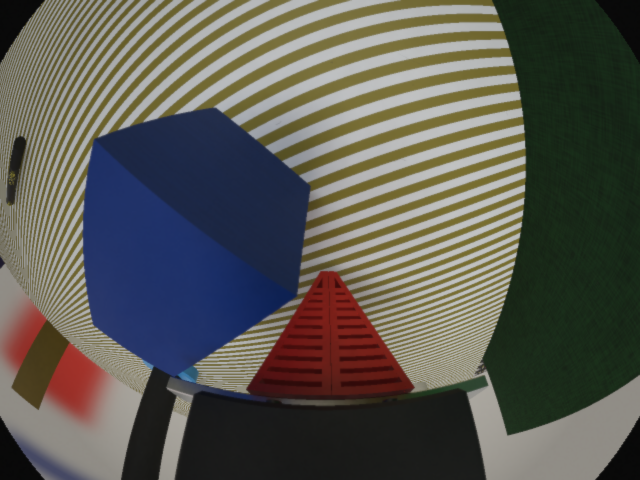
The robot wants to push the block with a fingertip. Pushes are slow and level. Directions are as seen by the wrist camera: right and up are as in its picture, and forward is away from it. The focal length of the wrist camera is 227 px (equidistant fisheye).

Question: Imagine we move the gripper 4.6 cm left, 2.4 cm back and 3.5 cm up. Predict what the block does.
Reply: It slides, and turns counterclockwise by about 35° (seen from above).

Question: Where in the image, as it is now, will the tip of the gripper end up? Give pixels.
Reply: (231, 208)

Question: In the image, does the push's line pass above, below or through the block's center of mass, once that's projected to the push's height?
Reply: Above it
